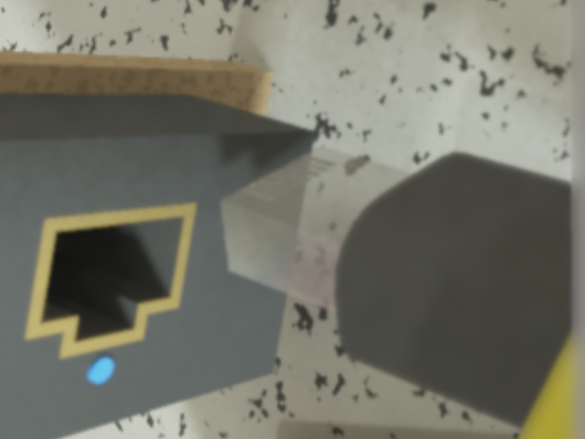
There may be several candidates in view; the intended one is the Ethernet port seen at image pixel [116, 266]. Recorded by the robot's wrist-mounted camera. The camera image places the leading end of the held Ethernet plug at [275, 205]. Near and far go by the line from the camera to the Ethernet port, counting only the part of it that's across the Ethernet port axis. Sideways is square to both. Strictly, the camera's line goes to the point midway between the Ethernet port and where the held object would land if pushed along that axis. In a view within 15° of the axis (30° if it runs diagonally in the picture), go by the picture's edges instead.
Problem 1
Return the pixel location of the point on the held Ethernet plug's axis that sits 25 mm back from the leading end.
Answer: [514, 286]
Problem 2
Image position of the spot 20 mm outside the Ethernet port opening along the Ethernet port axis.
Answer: [294, 340]
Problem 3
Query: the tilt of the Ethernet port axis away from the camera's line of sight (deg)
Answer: 43°
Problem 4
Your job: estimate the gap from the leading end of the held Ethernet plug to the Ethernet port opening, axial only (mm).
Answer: 7 mm
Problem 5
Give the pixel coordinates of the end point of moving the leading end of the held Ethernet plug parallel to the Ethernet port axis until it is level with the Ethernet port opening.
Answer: [215, 184]
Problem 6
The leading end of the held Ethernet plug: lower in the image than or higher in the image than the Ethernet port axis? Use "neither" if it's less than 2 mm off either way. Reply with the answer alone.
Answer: higher
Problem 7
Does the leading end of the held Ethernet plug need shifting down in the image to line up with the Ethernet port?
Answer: yes
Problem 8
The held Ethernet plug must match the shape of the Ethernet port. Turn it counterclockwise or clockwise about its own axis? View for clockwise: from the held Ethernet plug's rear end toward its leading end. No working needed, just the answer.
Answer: clockwise
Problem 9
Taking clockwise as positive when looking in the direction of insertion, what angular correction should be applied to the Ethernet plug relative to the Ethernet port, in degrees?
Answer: 21°
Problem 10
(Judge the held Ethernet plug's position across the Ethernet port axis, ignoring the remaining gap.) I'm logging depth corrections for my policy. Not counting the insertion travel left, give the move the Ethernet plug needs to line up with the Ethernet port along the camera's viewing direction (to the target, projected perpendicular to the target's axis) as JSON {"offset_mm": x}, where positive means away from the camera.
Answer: {"offset_mm": -6}
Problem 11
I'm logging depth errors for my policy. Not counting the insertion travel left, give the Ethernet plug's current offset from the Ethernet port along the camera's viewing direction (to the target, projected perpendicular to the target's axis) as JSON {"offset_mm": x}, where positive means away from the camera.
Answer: {"offset_mm": 6}
